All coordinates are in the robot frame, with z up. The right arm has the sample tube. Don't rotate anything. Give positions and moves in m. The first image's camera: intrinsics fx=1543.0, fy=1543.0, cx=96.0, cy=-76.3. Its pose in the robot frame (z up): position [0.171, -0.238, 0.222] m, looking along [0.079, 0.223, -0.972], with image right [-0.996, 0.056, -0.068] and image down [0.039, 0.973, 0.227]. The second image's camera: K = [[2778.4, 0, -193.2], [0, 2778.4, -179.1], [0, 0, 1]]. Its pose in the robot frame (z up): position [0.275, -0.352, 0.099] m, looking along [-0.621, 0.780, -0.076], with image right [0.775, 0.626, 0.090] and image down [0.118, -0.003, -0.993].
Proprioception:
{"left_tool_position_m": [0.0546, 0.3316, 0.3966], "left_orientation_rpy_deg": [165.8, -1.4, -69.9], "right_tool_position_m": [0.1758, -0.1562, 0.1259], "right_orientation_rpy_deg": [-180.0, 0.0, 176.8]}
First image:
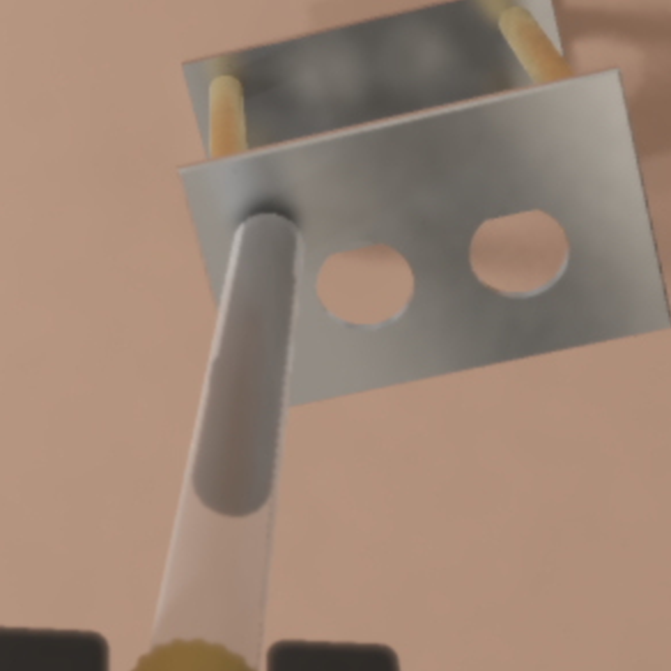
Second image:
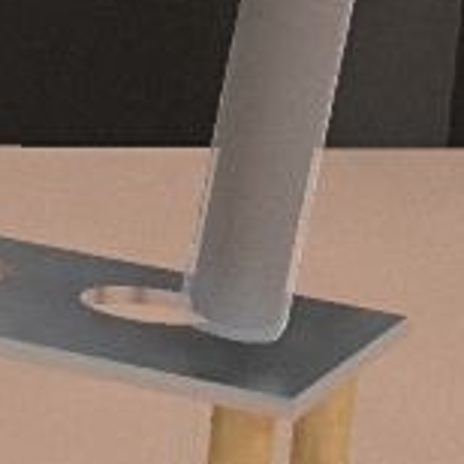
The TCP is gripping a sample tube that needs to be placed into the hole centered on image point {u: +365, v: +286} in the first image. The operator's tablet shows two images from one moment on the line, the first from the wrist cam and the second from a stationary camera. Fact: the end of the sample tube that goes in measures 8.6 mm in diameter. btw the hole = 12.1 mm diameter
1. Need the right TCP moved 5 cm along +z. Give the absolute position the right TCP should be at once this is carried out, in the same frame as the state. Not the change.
[0.1758, -0.1562, 0.1759]

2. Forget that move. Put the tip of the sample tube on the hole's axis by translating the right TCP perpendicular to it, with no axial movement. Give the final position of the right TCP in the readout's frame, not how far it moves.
[0.1641, -0.1491, 0.1259]

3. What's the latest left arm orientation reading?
[165.8, -1.4, -69.9]
